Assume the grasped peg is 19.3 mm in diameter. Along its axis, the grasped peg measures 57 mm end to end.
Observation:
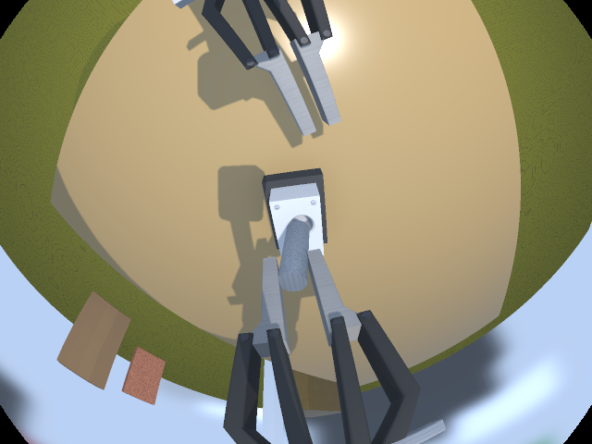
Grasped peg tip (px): (298, 229)
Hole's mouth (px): (301, 226)
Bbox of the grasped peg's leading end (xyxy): [286, 220, 309, 238]
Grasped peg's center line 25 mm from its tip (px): (295, 249)
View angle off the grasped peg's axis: 36 degrees
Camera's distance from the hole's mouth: 18.5 cm
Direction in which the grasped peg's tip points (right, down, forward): [0.07, -0.56, 0.83]
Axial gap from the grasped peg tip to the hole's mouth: 3.9 mm
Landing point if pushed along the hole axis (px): (297, 227)
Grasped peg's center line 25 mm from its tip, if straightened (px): (299, 249)
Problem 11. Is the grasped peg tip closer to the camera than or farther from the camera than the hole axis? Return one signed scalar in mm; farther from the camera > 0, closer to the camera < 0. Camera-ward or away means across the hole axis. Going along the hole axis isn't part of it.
+0.8
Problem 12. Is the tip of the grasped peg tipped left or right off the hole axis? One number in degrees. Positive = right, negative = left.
+6
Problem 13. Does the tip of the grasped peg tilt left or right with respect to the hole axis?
Right
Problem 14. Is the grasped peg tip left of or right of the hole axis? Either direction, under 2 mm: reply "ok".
Left
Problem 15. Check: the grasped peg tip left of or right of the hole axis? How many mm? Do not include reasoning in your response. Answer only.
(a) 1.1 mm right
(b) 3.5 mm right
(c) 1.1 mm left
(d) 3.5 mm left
d
